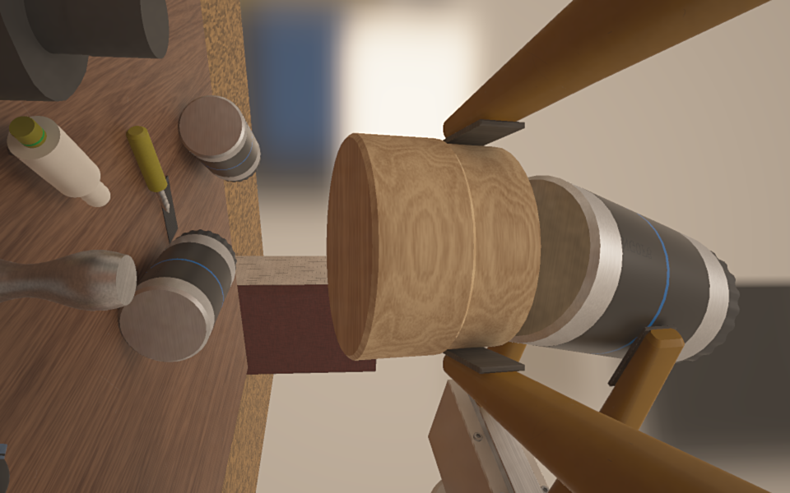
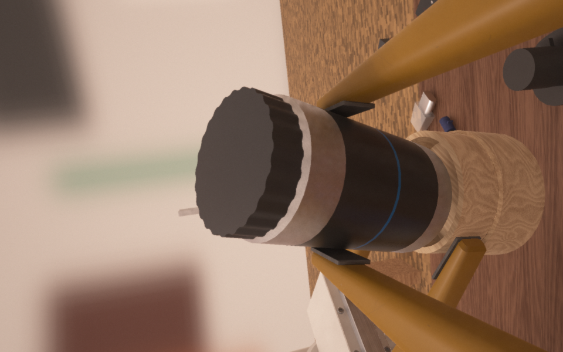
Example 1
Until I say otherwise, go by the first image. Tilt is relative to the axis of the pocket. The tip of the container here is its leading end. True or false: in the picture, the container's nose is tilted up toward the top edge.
True
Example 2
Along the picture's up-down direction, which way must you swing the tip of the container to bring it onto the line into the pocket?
Downward
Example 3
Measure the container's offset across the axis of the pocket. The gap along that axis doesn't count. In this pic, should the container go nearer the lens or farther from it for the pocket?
Farther
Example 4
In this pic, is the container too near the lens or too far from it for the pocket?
Too near
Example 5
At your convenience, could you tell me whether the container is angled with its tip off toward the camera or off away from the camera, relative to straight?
Toward
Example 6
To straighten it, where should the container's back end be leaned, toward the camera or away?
It should be leaned toward the camera.
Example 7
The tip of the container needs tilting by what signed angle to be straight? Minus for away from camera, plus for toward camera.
-18.8°
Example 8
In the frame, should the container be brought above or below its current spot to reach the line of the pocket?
Above
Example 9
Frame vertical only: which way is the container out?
Toward the bottom
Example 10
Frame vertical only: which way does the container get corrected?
Toward the top
